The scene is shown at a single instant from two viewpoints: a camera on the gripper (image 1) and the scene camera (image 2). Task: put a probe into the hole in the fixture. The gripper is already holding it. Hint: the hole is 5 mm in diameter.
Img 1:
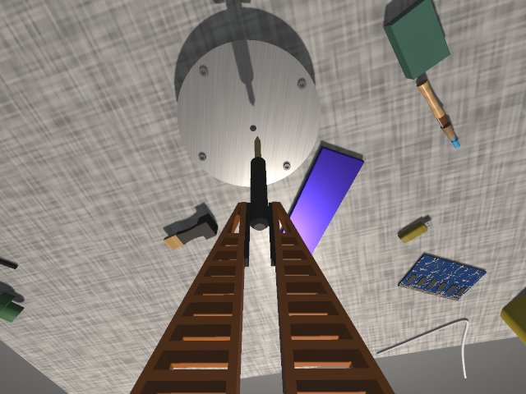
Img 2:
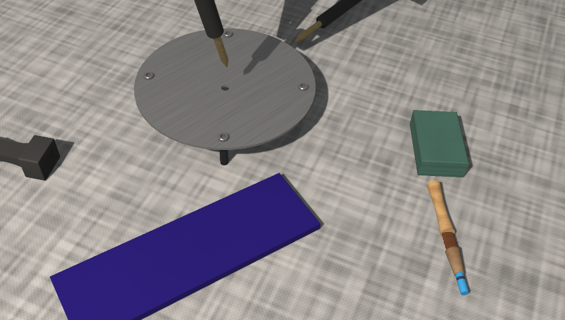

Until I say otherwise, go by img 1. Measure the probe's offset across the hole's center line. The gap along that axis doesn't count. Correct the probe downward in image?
No

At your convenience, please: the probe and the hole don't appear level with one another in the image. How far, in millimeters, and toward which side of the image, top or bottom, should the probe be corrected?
Toward the top, 1.1 mm

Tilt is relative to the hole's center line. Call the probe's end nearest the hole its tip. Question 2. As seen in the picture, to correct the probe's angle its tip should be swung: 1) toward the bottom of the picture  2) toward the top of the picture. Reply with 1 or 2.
1

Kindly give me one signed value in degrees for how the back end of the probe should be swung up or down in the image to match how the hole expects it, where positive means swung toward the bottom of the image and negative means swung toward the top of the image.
-16°

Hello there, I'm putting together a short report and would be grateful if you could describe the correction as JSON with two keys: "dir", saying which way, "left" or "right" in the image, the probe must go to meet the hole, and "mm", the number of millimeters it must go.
{"dir": "left", "mm": 3.3}

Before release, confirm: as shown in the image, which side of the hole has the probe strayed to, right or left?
Right

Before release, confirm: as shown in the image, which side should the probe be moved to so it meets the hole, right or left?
Left
